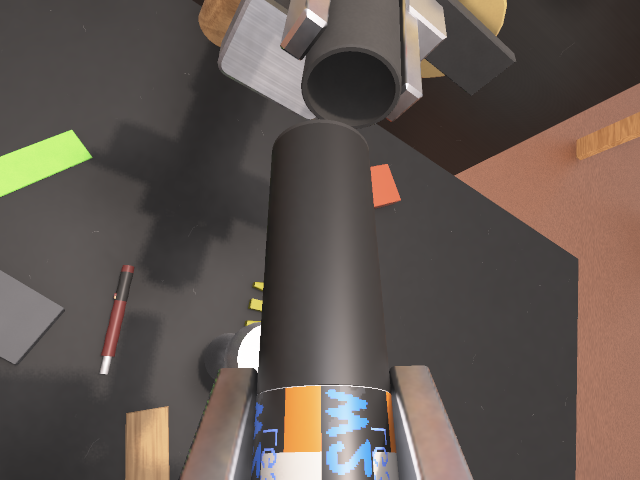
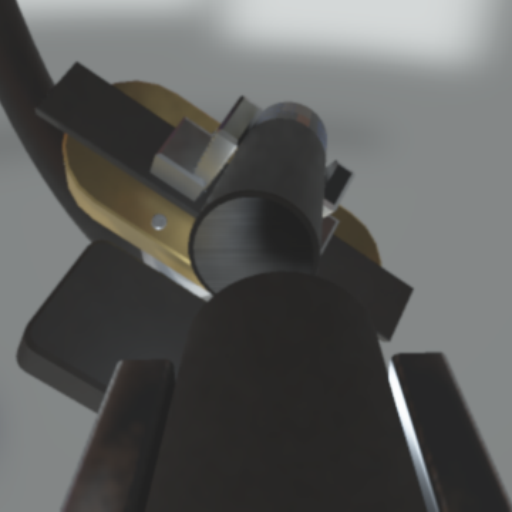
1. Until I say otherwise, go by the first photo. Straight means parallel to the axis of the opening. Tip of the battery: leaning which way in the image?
Left
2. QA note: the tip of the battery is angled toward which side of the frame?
Left
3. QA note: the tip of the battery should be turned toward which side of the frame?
Right
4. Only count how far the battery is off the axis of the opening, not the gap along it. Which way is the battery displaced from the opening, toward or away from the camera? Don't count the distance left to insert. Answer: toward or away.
away
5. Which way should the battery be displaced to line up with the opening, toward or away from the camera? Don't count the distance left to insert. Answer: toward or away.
toward
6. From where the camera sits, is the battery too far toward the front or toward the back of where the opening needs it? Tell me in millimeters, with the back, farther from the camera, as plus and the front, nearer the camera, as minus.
+0.9 mm
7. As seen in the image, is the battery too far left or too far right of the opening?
Too far left
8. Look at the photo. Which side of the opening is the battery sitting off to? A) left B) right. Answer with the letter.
A
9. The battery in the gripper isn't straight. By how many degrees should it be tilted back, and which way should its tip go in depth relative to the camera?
2.1°, tip away from the camera
